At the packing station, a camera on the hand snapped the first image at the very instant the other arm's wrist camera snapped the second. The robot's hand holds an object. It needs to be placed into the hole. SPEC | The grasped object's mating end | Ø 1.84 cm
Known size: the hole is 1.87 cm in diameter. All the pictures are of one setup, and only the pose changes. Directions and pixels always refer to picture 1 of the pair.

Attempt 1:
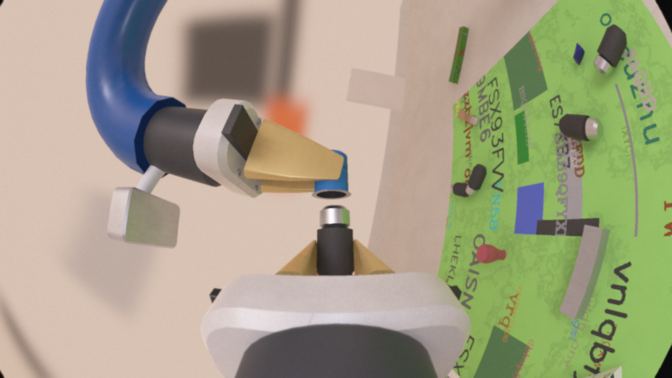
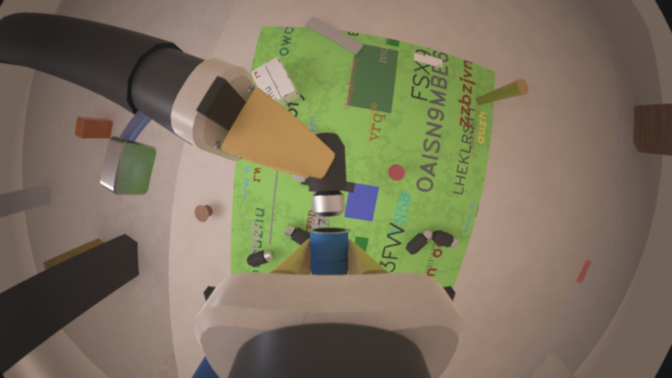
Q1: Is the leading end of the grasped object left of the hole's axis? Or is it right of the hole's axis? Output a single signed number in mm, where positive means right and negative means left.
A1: +1.8
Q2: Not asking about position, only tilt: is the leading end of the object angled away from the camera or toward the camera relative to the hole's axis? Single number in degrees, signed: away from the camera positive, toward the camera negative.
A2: +2
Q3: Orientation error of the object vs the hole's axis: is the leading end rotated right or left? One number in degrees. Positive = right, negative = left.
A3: 0
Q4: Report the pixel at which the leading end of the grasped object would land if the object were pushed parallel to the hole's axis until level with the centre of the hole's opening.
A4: x=334, y=194

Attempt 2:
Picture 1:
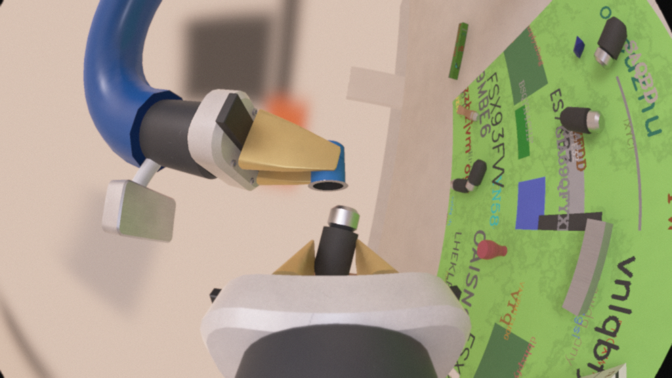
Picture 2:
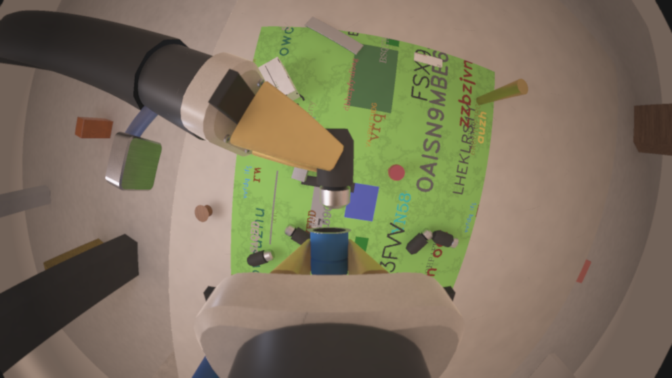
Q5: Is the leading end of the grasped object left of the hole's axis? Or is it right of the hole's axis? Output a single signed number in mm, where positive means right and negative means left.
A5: +10.8
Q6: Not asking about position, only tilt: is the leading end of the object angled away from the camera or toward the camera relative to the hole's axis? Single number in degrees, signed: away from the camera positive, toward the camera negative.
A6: 0
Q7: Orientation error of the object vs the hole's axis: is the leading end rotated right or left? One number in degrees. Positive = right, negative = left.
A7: +14
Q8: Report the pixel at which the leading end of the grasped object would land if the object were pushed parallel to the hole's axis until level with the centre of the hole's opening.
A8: x=345, y=187

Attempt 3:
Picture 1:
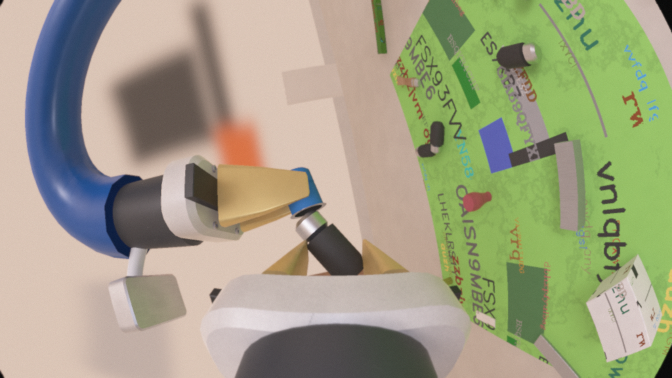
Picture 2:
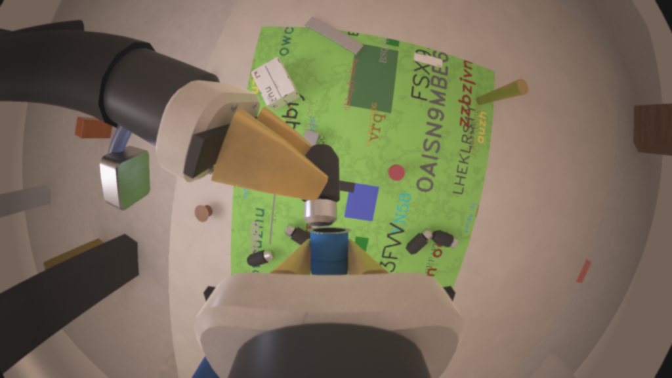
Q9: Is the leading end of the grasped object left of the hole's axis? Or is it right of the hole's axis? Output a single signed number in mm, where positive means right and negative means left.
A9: -4.1
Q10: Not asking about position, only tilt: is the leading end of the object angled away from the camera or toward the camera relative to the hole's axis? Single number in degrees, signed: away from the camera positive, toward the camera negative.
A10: +1
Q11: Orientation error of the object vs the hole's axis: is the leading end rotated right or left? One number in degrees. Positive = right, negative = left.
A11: -19
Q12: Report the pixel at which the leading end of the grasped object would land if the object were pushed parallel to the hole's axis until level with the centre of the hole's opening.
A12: x=301, y=212

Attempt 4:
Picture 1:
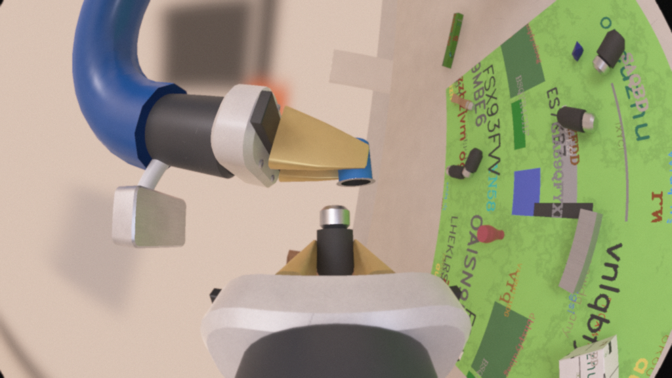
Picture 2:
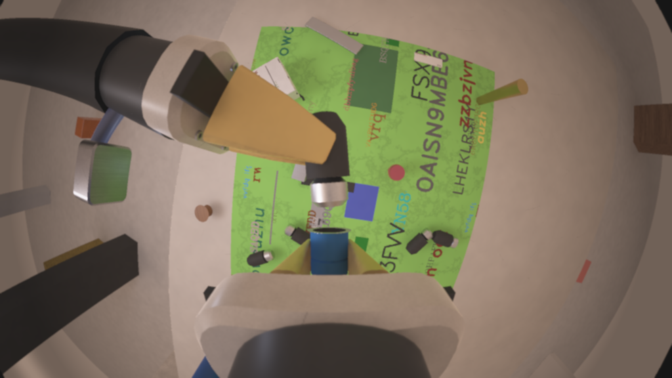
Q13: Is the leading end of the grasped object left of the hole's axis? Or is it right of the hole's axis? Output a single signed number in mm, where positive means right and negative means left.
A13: -14.1
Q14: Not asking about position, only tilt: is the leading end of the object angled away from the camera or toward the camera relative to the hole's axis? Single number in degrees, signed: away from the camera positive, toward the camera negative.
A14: +5
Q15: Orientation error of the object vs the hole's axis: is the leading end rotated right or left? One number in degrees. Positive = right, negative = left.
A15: +2
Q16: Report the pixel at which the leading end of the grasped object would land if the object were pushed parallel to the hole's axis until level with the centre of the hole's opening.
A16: x=333, y=184
